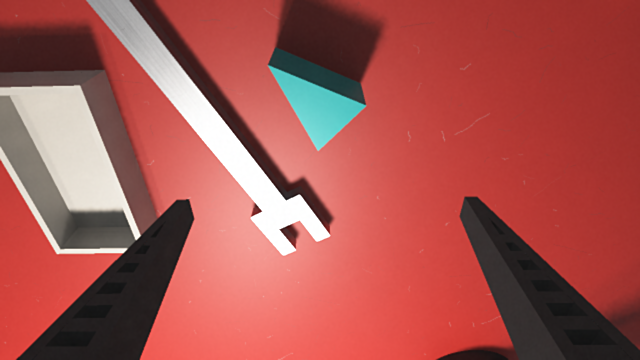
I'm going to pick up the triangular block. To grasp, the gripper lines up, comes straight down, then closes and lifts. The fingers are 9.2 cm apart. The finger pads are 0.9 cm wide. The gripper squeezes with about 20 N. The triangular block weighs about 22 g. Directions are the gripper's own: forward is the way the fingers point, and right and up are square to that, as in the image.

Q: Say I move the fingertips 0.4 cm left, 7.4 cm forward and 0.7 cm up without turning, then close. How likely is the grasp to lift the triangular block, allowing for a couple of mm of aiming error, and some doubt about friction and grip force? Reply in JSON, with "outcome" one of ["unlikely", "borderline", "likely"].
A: {"outcome": "borderline"}

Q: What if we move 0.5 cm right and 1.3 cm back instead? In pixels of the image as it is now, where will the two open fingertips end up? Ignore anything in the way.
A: (194, 236) and (490, 233)

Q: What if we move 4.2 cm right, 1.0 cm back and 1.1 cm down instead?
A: (314, 252) and (590, 250)
